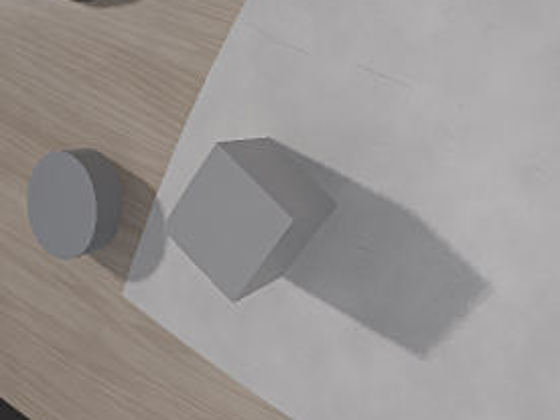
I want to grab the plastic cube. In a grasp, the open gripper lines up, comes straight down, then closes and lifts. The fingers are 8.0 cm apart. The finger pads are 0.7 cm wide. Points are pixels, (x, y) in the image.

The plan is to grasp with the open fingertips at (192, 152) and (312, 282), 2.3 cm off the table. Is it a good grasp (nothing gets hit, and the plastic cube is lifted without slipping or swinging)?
Yes.
